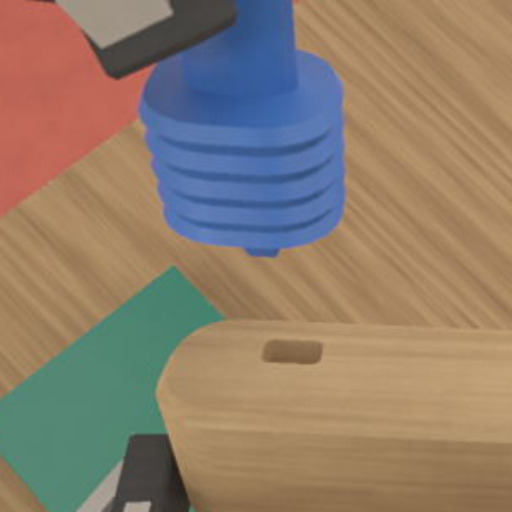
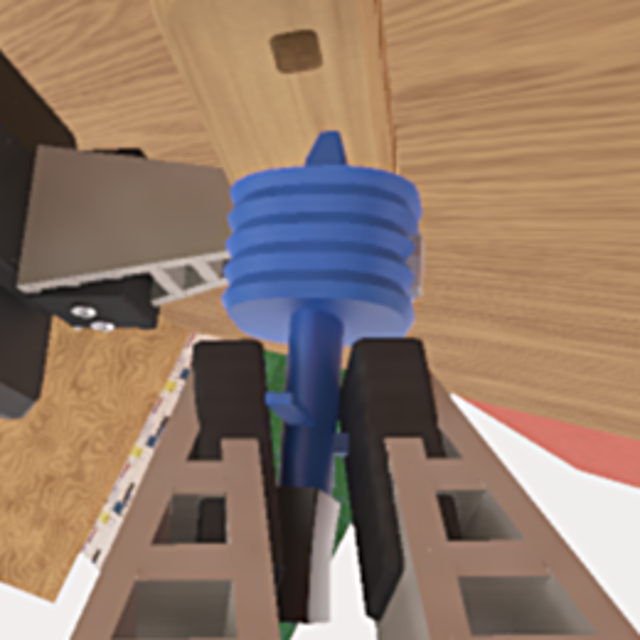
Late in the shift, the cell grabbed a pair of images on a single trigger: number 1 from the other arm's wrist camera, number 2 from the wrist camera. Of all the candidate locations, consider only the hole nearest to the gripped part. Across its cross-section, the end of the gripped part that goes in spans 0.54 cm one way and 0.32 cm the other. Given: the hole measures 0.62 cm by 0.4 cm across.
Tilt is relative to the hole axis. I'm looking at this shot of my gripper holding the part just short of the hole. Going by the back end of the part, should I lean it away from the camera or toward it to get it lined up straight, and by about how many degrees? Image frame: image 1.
Away from the camera, 7°
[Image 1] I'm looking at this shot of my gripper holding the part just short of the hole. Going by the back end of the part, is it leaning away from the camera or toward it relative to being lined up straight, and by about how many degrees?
Toward the camera, 7°
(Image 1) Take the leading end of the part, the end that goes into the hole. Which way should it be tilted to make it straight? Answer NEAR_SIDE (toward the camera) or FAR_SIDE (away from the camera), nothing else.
NEAR_SIDE
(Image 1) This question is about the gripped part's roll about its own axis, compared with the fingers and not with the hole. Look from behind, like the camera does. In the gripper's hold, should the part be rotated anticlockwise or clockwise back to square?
It should be rotated clockwise by 18 degrees.
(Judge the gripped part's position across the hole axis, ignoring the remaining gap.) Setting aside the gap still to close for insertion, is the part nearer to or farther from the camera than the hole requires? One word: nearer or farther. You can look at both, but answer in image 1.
farther
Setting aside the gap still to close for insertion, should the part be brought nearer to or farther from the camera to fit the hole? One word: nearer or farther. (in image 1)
nearer
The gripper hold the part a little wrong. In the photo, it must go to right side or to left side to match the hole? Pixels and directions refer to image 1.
Right side
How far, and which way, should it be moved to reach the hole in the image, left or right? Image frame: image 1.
1.5 mm right
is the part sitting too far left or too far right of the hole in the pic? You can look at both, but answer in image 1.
too far left
